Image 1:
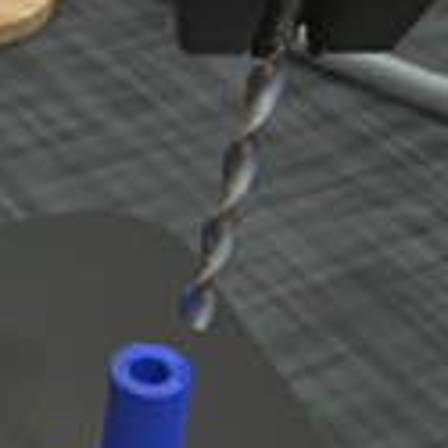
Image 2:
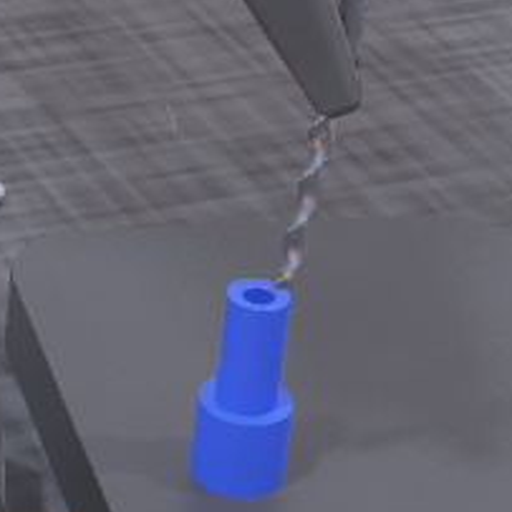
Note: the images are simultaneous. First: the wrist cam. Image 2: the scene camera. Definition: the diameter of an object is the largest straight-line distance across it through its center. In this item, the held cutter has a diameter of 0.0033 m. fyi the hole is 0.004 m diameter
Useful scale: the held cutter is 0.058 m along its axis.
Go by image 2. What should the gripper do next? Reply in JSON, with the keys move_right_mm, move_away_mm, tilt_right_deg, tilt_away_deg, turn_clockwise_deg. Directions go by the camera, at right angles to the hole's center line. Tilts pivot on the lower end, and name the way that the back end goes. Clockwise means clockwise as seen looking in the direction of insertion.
{"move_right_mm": -2.9, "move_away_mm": 3.9, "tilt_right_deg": -5, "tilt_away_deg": 8, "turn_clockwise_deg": 0}

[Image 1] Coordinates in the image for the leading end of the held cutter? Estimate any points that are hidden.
[192, 320]

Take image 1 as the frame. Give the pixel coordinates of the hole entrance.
[150, 369]

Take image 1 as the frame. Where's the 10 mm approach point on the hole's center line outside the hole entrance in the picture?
[160, 290]

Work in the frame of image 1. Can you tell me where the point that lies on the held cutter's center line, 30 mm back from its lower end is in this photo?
[273, 53]

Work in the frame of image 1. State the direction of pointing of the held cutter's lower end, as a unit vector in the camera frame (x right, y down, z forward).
[-0.18, 0.88, 0.45]

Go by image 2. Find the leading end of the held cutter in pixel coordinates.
[284, 284]

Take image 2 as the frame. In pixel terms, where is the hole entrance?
[258, 294]

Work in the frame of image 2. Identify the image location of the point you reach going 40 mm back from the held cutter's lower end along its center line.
[350, 21]

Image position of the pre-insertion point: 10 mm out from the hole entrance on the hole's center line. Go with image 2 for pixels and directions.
[267, 224]

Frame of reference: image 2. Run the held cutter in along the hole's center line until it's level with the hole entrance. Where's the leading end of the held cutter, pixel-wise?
[280, 314]

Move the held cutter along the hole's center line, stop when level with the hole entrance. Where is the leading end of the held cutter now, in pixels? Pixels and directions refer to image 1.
[187, 352]
